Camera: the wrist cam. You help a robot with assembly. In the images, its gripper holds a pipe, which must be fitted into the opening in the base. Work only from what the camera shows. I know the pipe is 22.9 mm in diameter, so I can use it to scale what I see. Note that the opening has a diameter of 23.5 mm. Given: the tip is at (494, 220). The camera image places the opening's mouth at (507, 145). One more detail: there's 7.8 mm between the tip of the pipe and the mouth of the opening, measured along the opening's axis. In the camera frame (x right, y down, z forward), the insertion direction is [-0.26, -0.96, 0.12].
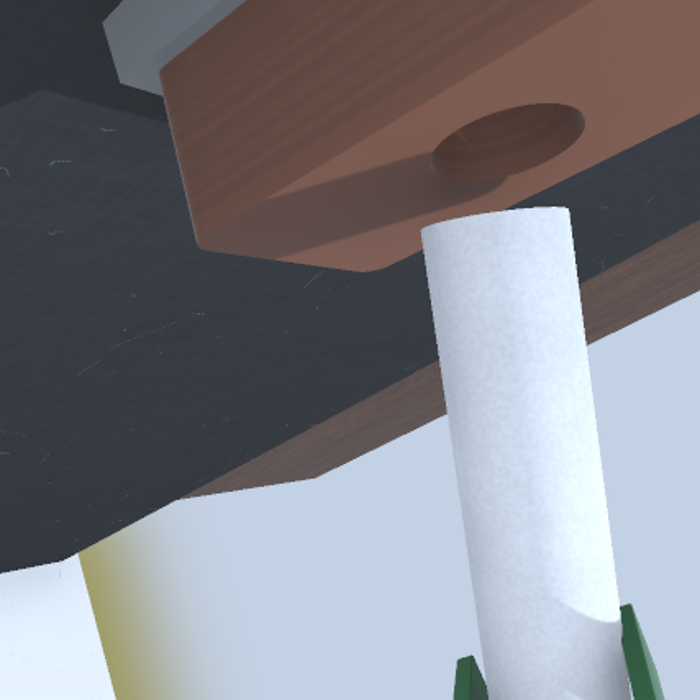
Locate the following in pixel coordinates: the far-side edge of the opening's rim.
(514, 174)

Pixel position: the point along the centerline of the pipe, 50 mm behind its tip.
(537, 536)

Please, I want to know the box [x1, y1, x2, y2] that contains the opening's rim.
[429, 103, 585, 181]

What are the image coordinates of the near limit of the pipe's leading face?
(488, 212)

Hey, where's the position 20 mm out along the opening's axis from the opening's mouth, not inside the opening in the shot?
(543, 274)

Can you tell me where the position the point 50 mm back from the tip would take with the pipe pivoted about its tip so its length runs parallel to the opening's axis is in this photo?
(582, 539)

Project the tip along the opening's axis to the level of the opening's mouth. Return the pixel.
(481, 173)

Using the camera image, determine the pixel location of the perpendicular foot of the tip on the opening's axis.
(521, 195)

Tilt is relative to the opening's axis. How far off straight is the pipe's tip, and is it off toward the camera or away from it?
12°, toward the camera

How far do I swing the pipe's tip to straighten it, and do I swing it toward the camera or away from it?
12°, away from the camera

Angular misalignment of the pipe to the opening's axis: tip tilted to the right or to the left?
right

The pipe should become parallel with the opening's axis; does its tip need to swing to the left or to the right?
left

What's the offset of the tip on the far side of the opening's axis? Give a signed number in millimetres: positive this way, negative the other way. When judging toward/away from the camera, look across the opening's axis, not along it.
7.5

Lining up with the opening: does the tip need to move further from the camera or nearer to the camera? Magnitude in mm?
nearer, 7.5 mm
